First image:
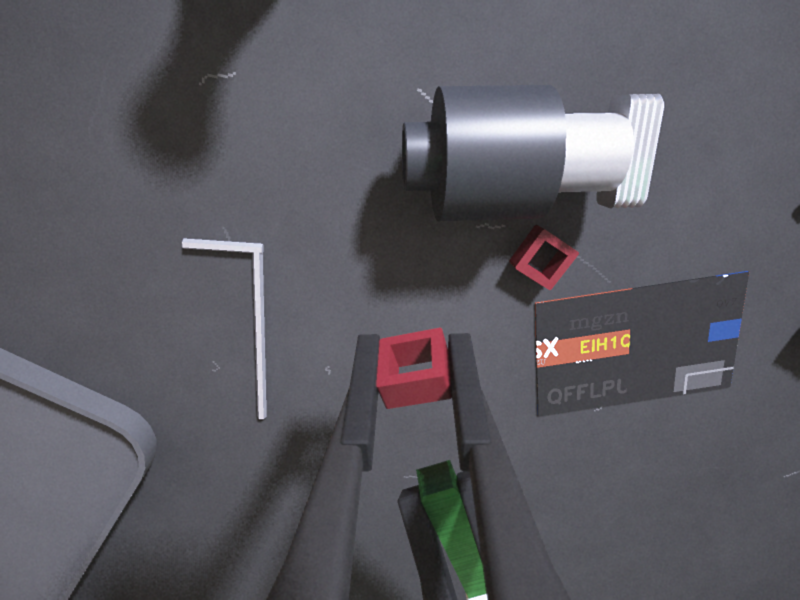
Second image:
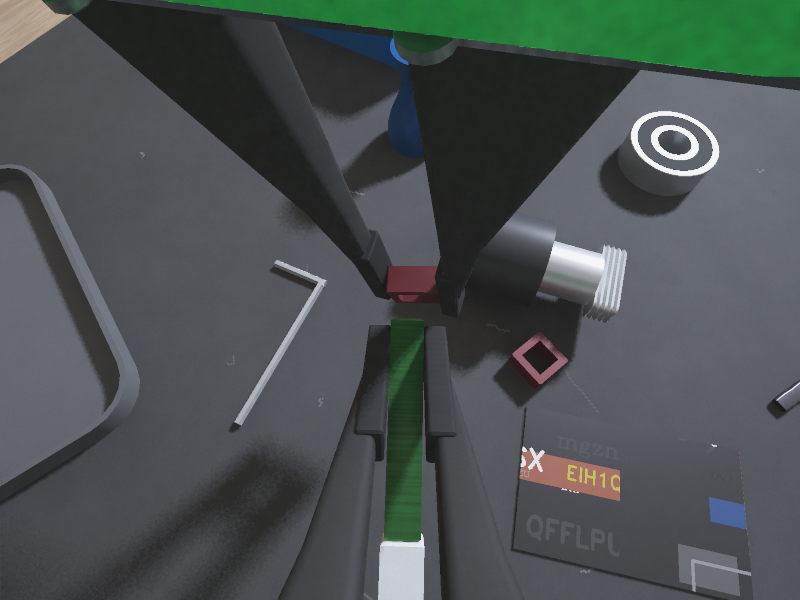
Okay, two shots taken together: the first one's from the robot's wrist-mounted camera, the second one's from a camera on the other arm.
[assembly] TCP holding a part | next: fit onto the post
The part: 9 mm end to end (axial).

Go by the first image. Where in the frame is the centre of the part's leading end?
[418, 378]

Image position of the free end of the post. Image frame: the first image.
[435, 478]

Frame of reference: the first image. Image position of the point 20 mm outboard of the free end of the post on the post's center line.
[411, 423]

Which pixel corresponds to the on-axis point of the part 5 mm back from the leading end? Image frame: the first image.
[413, 365]

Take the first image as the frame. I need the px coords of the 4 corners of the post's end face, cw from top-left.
[418, 469], [447, 461], [453, 487], [423, 496]

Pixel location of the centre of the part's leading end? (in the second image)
[416, 298]

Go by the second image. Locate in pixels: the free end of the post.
[407, 320]

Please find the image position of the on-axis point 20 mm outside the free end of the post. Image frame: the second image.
[409, 250]

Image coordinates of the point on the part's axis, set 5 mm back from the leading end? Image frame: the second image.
[416, 283]

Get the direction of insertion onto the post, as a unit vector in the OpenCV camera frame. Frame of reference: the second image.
[-0.03, 0.97, -0.23]

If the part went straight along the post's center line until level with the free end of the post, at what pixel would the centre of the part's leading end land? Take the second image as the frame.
[415, 333]

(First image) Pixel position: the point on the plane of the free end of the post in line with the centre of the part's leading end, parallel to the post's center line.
[429, 407]

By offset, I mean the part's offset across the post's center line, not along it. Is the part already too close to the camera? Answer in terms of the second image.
No

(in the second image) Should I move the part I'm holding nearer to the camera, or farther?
I should move it nearer.

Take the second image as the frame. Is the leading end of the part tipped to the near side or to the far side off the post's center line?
Far side

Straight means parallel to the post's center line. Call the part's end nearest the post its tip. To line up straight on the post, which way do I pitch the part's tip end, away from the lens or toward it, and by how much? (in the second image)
Toward the lens, 3°

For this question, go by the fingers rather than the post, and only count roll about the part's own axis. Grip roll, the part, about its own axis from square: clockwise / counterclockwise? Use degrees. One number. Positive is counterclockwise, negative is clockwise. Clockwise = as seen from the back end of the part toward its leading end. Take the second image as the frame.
0

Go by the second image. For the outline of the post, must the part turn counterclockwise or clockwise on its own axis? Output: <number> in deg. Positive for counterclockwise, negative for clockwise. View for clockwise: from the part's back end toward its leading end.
+9

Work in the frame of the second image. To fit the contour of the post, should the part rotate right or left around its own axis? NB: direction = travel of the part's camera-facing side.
Right

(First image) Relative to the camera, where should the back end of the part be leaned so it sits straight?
Away from the camera

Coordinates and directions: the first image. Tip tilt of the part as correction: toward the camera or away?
As correction, the tip should be tilted 3° toward the camera.
